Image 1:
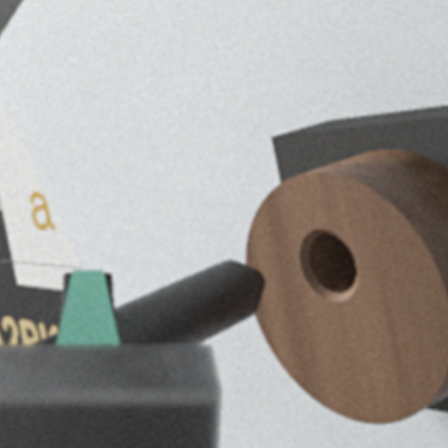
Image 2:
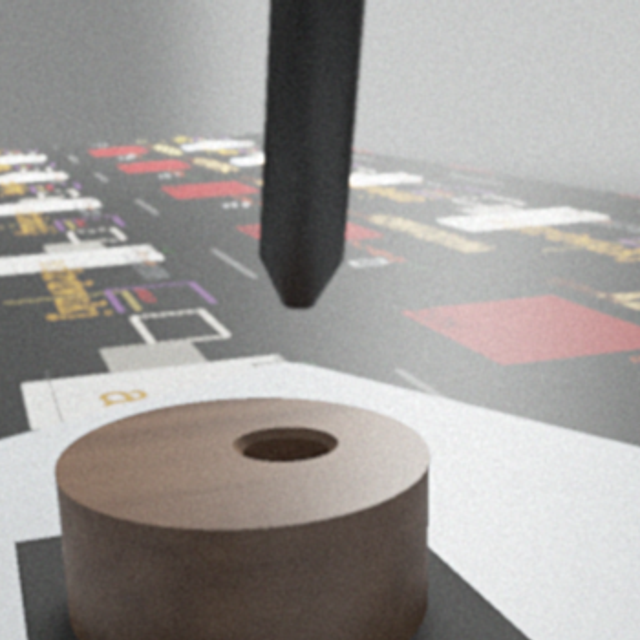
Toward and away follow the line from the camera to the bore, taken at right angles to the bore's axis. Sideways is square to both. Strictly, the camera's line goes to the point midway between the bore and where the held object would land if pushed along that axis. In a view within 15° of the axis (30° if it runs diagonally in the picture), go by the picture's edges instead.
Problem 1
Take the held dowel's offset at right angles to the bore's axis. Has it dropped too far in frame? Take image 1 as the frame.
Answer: No
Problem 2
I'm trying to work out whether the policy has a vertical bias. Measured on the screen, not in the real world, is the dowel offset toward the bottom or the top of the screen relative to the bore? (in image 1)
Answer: Top
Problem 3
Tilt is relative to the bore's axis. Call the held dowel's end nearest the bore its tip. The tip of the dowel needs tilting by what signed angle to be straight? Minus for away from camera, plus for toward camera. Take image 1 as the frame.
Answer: +11°
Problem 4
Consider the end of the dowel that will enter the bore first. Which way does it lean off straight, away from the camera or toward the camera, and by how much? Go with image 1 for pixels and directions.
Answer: Away from the camera, 11°
